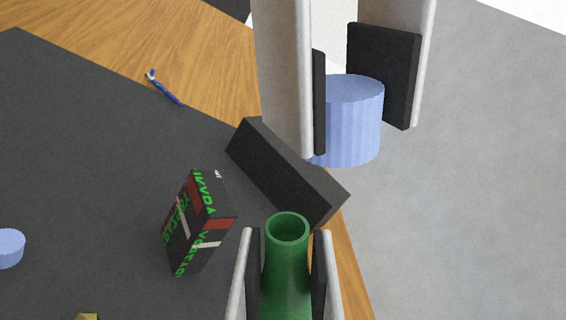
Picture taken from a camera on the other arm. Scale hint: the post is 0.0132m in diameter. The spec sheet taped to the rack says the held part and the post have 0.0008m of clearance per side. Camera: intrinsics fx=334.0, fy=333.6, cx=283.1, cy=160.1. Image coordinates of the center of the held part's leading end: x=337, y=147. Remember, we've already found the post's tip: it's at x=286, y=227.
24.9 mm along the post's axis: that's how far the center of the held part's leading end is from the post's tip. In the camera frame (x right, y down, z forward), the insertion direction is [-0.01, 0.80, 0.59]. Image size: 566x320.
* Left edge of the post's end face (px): x=264, y=224
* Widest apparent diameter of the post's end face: 45 px
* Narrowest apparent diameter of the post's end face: 34 px
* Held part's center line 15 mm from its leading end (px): x=338, y=91
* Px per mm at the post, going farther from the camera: 2.6
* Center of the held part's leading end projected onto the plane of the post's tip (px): x=328, y=215
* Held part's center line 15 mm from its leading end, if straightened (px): x=344, y=93
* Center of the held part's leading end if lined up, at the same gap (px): x=288, y=157
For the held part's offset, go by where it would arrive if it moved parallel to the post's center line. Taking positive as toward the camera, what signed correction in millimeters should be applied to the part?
+6 mm
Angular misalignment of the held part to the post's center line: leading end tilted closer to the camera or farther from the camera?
Closer
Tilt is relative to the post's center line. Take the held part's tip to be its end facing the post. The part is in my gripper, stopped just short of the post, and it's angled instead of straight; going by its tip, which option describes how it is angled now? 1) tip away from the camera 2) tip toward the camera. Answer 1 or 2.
2
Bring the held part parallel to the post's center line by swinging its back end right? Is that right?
Yes
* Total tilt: 7 degrees
